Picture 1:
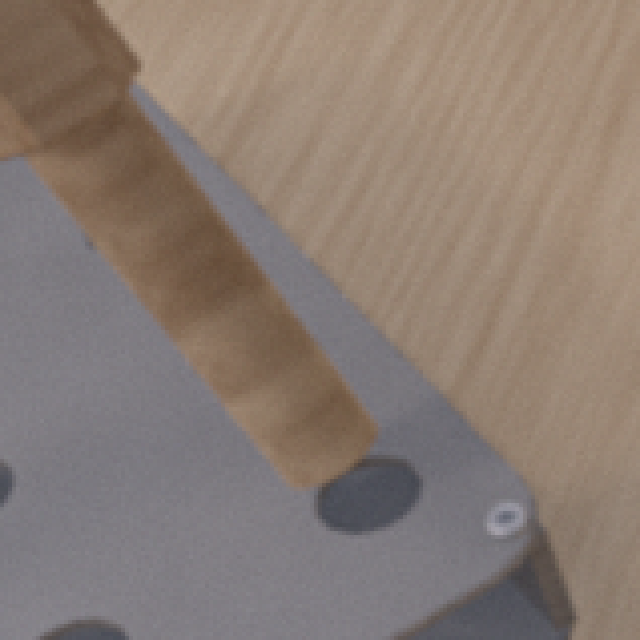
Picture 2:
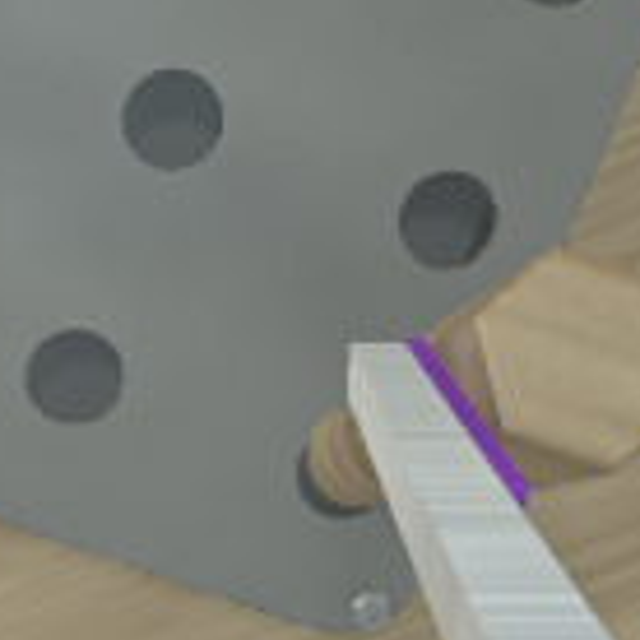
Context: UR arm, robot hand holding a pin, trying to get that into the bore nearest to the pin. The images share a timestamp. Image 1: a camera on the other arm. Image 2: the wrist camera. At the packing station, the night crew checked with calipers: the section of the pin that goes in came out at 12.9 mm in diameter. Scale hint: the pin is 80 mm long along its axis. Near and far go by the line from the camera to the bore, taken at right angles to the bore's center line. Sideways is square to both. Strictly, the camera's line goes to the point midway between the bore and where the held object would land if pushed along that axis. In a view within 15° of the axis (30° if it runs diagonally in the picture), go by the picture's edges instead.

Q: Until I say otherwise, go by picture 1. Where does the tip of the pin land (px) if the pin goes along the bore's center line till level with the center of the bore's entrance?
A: [347, 483]
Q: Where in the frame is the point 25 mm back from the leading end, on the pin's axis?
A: [201, 283]
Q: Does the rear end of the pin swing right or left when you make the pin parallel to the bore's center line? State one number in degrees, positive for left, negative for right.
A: -11.7
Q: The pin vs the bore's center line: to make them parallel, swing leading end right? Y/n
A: No
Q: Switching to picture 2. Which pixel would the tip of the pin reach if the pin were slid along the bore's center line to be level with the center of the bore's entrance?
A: [347, 446]
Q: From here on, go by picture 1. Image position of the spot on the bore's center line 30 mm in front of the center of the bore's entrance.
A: [281, 306]
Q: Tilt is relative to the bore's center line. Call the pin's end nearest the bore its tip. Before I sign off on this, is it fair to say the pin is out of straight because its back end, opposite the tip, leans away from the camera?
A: Yes
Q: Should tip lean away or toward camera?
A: away
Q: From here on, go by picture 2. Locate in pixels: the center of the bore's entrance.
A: [345, 472]
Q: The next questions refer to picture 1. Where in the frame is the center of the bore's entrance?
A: [368, 494]
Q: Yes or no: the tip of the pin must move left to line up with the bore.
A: No
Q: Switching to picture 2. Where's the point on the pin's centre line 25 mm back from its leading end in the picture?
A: [407, 435]
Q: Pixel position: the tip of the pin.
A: [356, 457]
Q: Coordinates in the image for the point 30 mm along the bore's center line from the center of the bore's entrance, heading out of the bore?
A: [407, 548]
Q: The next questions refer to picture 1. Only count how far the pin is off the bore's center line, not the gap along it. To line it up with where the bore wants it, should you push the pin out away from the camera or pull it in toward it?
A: Pull in
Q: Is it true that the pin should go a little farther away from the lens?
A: No
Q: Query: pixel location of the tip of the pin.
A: [332, 453]
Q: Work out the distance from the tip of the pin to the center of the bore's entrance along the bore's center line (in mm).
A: 5.3
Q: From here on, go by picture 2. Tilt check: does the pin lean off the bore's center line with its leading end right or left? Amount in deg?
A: 0.8° right
